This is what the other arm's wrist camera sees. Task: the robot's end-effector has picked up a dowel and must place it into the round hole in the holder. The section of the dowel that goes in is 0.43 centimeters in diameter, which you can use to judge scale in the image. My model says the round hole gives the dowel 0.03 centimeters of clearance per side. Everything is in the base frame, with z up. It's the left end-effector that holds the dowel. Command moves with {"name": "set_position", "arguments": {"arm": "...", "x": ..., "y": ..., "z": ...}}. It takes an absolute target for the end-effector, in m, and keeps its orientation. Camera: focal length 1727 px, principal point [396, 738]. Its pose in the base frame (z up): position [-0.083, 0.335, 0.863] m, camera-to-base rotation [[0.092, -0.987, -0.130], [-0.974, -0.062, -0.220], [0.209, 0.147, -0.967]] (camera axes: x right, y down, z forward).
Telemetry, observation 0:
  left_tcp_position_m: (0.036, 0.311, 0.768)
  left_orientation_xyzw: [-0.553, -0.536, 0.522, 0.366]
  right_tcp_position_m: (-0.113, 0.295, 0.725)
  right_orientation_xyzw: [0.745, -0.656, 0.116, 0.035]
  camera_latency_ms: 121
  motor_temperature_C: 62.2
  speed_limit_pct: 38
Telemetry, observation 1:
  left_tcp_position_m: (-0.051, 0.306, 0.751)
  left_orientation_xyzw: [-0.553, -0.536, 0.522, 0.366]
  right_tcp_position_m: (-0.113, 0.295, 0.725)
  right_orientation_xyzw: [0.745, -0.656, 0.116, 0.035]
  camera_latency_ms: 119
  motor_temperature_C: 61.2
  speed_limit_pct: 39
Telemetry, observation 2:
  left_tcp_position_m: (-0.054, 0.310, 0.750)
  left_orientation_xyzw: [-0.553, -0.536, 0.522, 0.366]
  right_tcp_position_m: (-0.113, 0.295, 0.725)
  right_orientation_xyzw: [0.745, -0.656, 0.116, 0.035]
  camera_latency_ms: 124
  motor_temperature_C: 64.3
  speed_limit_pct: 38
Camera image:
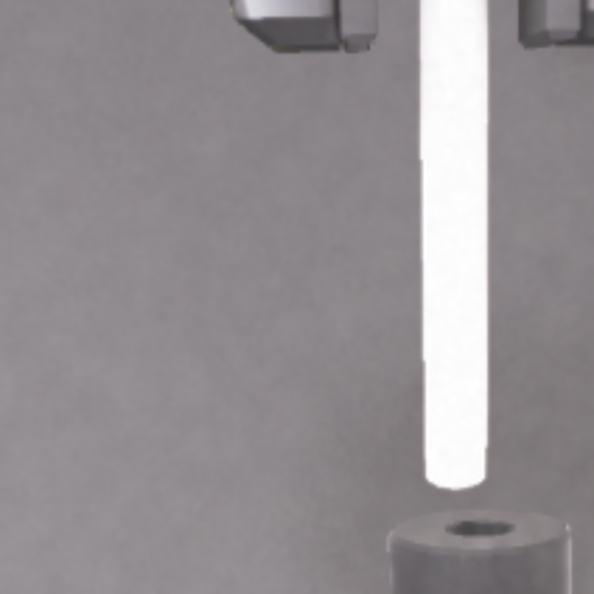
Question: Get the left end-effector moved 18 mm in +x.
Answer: {"name": "set_position", "arguments": {"arm": "left", "x": -0.036, "y": 0.310, "z": 0.750}}

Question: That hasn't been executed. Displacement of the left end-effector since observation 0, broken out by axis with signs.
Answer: (-0.090, -0.001, -0.018)

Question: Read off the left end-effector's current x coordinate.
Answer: -0.054 m

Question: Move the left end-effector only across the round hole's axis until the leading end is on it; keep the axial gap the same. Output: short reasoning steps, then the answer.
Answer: Now at (-0.054, 0.310, 0.750)
Move by (0.000, -0.001, 0.002)
x: -0.054 + 0.000 = -0.054
y: 0.310 - 0.001 = 0.309
z: 0.750 + 0.002 = 0.752
So: {"name": "set_position", "arguments": {"arm": "left", "x": -0.054, "y": 0.309, "z": 0.752}}

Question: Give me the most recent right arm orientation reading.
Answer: [0.745, -0.656, 0.116, 0.035]
